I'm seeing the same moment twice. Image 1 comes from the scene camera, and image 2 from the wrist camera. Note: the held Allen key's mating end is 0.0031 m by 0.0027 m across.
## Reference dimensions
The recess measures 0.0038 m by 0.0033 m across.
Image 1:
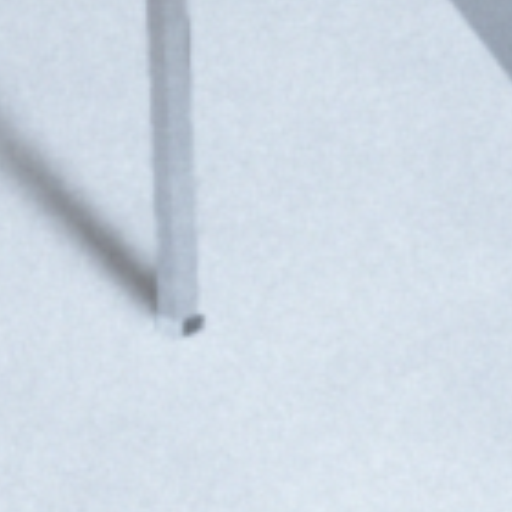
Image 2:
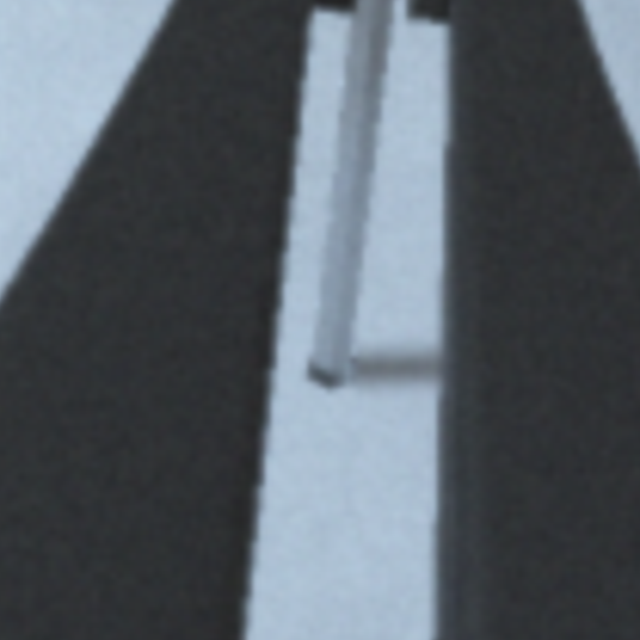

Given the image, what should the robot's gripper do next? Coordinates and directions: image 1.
It's lined up and straight, so push it straight in.
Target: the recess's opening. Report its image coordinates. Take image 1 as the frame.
(177, 321)
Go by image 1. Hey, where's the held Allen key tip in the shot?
(178, 310)
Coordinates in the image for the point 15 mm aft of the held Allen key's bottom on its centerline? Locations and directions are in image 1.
(172, 137)
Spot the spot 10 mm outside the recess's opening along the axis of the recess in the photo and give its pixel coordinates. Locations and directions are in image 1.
(172, 207)
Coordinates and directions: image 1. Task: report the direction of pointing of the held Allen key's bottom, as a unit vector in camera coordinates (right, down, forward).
[0.07, 0.84, 0.53]
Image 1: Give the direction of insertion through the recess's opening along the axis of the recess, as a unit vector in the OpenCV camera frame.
[0.08, 0.84, 0.53]
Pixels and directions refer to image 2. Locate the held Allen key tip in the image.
(331, 358)
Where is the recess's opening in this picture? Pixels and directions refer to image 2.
(332, 369)
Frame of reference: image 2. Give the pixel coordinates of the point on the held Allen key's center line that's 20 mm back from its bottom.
(357, 140)
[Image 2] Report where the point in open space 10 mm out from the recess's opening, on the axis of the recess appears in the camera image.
(344, 263)
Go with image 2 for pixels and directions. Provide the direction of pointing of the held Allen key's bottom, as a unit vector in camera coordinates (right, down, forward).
[-0.12, 0.86, 0.50]
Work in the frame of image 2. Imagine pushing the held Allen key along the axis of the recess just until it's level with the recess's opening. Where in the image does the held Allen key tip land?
(329, 369)
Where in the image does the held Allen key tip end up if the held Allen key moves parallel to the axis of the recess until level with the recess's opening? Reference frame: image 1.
(179, 322)
